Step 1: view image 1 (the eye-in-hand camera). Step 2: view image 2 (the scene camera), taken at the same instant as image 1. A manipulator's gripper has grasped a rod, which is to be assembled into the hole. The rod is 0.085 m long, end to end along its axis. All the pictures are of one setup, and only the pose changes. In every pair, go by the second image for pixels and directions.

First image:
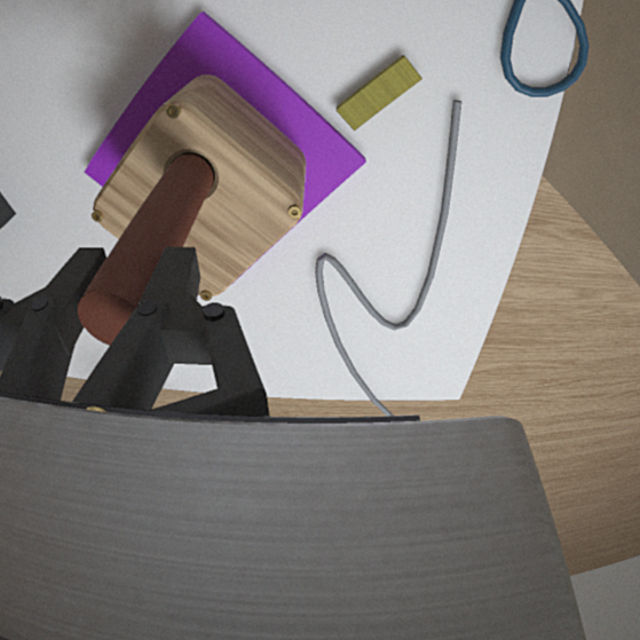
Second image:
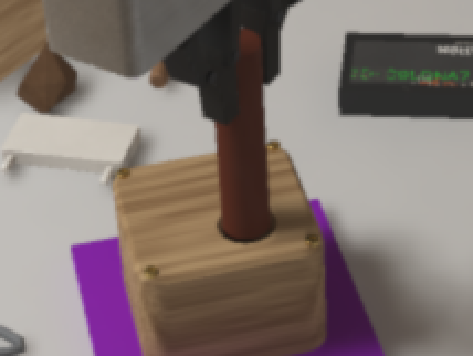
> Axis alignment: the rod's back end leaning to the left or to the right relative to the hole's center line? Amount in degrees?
0°
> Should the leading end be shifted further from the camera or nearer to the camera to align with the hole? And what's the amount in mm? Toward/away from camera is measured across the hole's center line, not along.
0 mm
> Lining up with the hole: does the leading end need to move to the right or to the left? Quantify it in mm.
0 mm
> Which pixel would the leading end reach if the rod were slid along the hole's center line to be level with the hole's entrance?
x=246, y=223

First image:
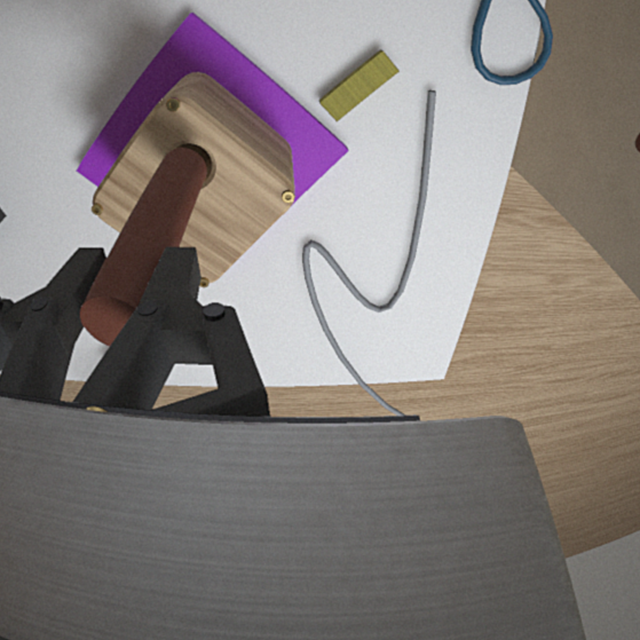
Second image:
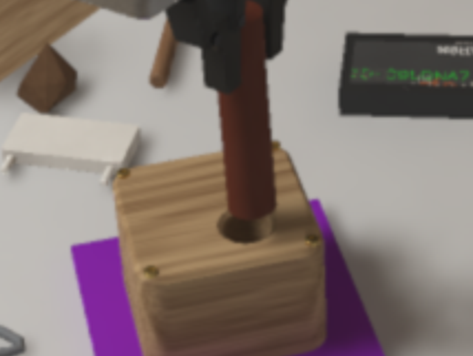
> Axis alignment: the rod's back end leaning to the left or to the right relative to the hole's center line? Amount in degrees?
left, 1°
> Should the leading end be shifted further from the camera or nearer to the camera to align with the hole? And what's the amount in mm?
further, 2 mm
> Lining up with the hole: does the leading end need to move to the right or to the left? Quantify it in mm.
left, 3 mm
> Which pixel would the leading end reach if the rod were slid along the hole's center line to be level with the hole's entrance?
x=253, y=226

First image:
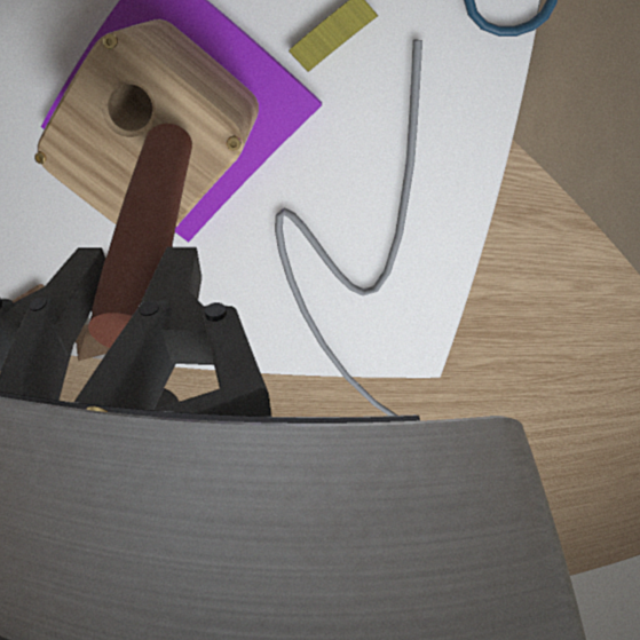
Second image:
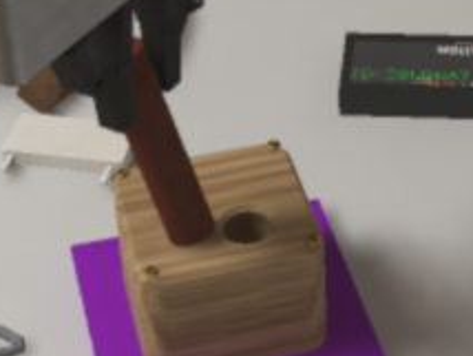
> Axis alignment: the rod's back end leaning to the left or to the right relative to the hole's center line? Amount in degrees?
left, 14°
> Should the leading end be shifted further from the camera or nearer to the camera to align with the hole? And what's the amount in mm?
further, 4 mm
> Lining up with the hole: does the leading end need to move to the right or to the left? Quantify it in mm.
right, 21 mm
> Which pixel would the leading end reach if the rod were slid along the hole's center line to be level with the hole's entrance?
x=192, y=235

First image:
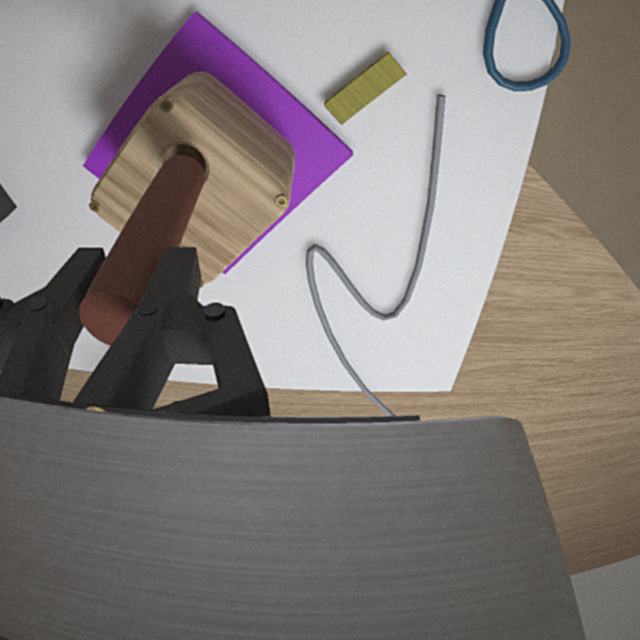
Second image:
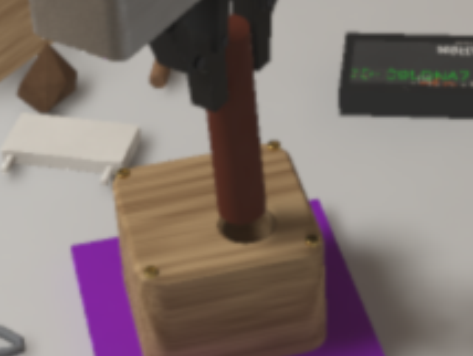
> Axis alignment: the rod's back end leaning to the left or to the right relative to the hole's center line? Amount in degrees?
left, 2°
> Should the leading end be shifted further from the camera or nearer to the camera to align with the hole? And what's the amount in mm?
further, 2 mm
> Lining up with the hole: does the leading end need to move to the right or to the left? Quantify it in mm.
right, 1 mm
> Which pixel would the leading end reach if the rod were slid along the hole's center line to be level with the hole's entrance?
x=243, y=227

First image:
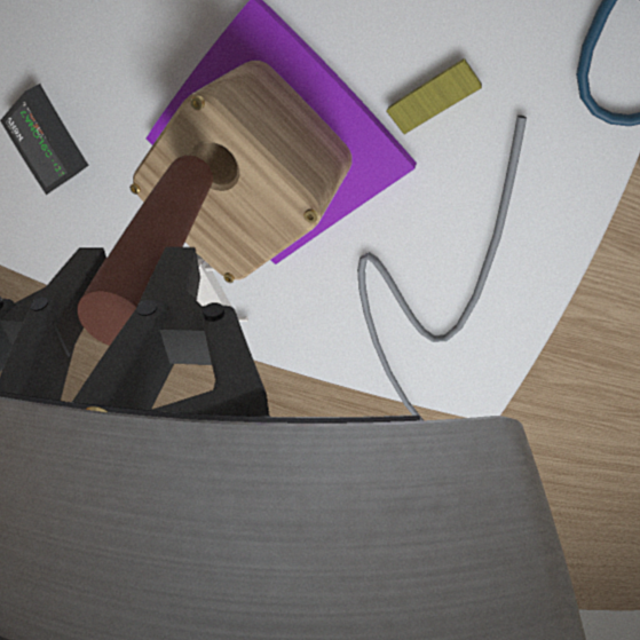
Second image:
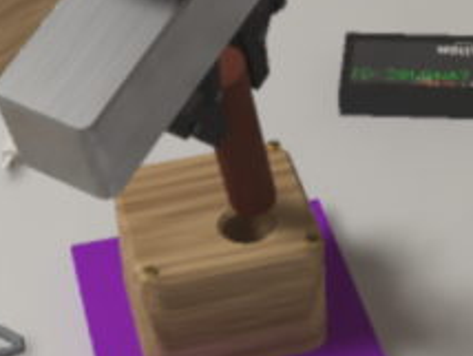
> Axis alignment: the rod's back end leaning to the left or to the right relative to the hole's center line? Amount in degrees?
left, 6°
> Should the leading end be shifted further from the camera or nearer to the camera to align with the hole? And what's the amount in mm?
nearer, 6 mm
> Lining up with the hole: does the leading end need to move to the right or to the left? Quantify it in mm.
left, 3 mm
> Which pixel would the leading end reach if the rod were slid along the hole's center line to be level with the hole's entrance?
x=253, y=213
